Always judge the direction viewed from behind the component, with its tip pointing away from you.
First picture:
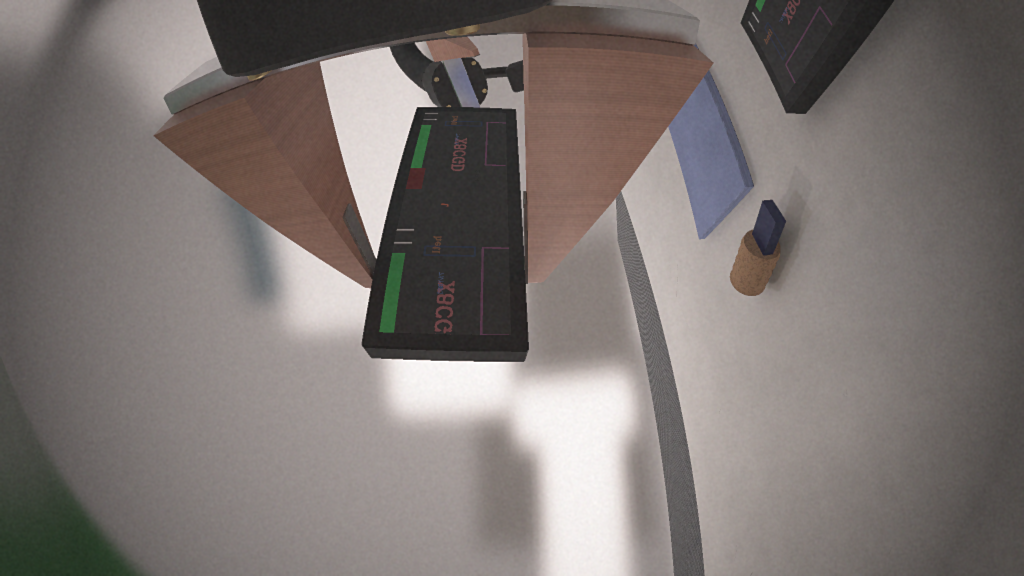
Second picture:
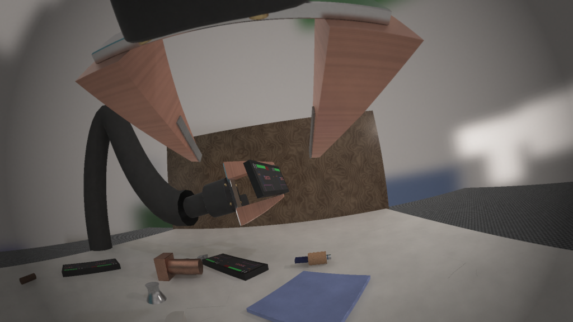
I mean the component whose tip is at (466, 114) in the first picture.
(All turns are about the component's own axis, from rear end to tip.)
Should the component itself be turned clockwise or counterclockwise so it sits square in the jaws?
Counterclockwise
